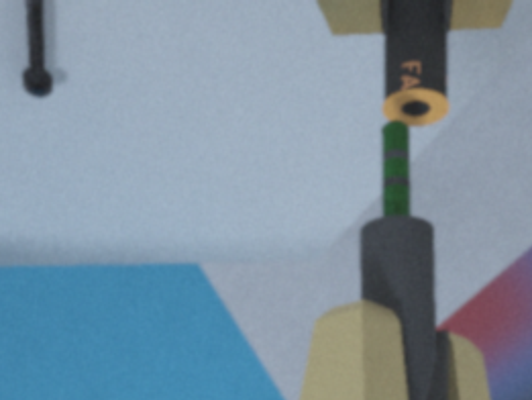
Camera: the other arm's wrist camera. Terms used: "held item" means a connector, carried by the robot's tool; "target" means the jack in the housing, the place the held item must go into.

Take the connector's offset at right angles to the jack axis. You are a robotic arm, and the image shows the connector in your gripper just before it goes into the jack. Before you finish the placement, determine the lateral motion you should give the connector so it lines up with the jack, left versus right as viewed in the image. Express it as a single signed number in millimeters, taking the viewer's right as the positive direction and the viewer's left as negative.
+2.7 mm
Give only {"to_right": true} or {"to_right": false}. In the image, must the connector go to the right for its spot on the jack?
{"to_right": true}
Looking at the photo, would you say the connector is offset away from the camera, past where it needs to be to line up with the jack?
No
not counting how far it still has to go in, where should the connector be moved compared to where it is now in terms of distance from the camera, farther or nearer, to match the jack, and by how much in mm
farther, 10.1 mm
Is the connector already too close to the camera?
Yes
